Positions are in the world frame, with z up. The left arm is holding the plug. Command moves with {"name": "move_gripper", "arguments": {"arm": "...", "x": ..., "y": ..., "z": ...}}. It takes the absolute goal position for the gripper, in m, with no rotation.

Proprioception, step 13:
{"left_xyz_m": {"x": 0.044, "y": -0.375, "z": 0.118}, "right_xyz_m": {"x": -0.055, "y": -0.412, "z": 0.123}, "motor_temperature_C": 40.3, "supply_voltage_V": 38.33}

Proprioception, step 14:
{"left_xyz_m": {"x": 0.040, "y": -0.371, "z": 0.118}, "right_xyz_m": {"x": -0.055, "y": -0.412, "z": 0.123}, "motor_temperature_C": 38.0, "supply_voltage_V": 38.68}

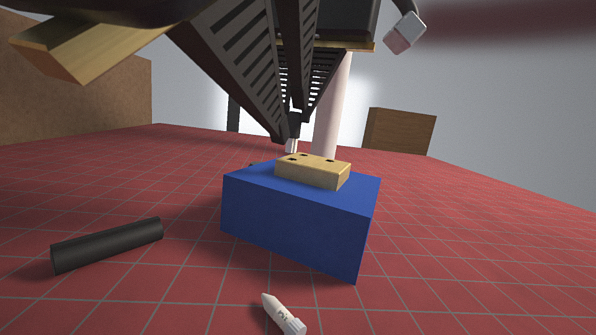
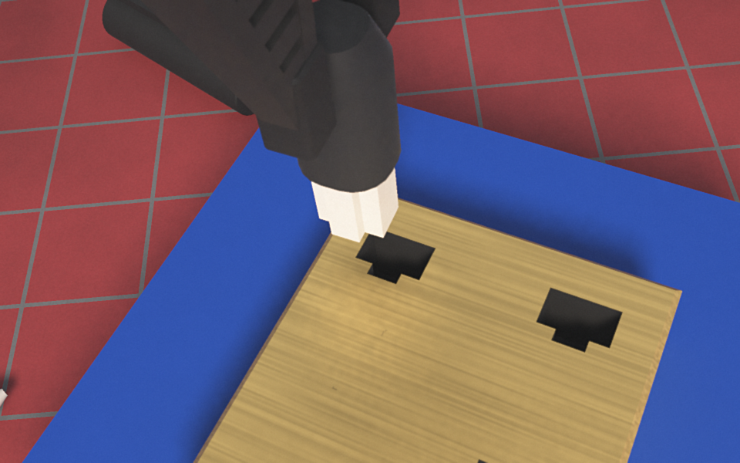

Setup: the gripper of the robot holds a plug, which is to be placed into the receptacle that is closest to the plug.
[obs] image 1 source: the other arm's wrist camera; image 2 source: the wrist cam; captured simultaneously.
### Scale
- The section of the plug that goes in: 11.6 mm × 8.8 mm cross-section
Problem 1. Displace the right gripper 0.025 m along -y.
{"name": "move_gripper", "arguments": {"arm": "right", "x": -0.055, "y": -0.437, "z": 0.123}}

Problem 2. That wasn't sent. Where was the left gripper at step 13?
{"x": 0.044, "y": -0.375, "z": 0.118}
